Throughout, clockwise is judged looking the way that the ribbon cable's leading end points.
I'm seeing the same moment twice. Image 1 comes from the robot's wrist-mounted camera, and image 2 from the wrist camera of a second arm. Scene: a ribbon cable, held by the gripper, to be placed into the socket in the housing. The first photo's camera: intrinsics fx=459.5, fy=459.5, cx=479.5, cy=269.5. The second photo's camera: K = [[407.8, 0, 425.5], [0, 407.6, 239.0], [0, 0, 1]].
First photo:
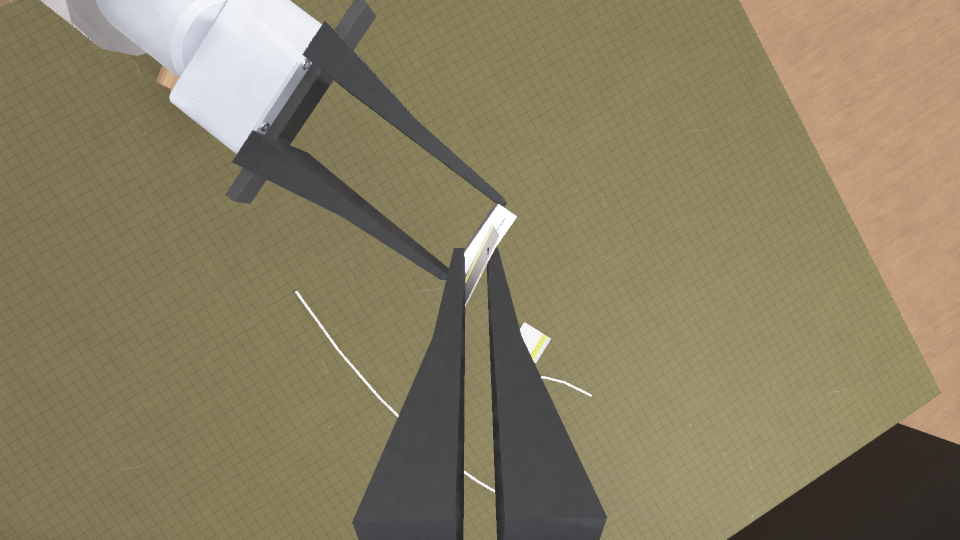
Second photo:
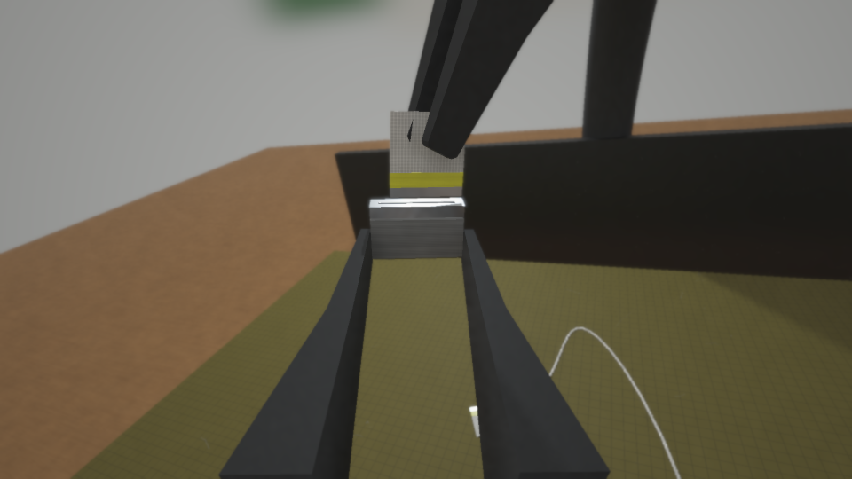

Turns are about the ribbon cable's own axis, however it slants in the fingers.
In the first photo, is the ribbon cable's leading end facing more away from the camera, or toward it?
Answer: Away
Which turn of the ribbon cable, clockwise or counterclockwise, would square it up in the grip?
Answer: Counterclockwise
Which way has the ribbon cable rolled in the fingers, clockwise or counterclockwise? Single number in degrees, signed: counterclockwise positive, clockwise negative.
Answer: -27
